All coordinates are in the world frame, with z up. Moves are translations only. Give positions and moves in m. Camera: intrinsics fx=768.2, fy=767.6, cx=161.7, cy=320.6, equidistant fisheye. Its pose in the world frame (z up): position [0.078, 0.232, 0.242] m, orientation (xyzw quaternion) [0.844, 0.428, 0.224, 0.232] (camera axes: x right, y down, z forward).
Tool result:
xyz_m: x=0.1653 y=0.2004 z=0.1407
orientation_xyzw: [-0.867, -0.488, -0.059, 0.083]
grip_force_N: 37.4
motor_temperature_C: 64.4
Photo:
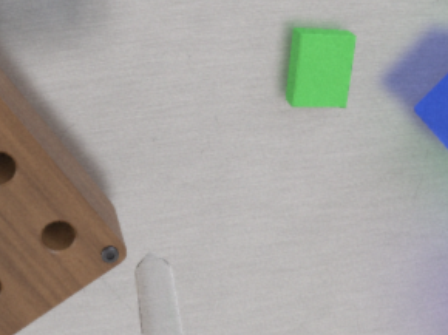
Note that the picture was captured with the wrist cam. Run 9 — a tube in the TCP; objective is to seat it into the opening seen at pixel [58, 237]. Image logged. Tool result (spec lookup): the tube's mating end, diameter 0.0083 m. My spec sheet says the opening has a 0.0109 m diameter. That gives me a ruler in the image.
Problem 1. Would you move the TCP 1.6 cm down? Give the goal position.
x=0.1653 y=0.2004 z=0.1247
